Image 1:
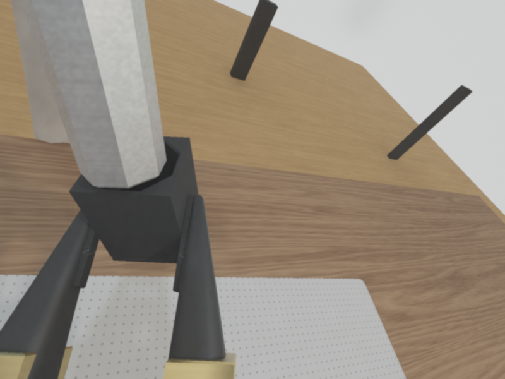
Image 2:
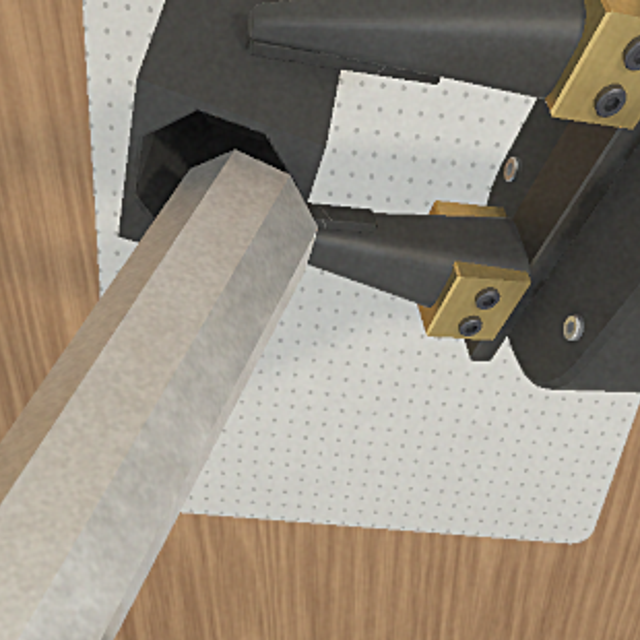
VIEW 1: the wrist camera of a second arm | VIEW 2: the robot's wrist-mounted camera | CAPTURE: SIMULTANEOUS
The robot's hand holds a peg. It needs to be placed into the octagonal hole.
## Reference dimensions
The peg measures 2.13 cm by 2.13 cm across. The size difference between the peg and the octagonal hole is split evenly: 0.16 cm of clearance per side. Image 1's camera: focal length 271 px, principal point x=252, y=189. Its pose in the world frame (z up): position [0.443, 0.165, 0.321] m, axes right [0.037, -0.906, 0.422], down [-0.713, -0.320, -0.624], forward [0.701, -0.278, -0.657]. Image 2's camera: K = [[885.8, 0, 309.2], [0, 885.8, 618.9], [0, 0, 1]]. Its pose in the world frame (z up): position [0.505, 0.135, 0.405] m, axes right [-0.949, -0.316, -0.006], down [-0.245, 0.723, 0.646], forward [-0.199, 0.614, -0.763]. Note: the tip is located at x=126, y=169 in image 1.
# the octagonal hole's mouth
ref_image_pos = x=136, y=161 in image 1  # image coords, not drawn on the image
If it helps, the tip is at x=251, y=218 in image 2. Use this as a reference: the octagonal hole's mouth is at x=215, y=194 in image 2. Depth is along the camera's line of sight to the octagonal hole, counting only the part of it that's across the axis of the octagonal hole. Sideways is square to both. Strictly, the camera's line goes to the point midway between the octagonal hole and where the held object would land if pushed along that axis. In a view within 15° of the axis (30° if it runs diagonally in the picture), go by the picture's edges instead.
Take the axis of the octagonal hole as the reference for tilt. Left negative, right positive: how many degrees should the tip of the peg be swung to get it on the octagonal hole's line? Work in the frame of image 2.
-12°
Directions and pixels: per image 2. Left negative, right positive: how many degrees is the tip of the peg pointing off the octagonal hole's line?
12°
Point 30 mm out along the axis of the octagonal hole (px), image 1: x=102, y=63
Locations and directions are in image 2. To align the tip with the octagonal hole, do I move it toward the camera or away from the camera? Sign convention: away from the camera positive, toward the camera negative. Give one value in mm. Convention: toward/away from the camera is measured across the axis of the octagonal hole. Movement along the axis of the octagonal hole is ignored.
-0.2
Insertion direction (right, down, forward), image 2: [0.13, -0.88, 0.46]
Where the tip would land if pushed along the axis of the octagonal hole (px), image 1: x=128, y=175
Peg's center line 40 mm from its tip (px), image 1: x=87, y=4
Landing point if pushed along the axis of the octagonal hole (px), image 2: x=253, y=209
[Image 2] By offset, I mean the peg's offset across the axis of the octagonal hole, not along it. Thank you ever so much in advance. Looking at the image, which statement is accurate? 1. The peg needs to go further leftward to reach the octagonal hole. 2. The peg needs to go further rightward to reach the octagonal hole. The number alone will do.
1
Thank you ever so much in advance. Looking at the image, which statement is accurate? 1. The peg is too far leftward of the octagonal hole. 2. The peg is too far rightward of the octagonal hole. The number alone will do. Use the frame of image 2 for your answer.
2
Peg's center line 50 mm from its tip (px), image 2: x=118, y=440
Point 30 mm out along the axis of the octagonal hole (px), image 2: x=177, y=332
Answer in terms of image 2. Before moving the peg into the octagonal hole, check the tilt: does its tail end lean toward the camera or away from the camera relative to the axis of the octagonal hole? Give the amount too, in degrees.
Toward, 1°
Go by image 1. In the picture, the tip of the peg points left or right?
left
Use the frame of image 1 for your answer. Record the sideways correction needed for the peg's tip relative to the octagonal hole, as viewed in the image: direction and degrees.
Right, 6°
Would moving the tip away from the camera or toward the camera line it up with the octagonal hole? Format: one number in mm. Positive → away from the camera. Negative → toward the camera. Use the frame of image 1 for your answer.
5.4
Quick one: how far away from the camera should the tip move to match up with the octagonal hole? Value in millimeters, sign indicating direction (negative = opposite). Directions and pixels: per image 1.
5.4
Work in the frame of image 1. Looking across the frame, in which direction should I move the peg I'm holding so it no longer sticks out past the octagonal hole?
To the right.
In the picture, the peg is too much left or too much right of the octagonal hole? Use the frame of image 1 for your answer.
Too much left
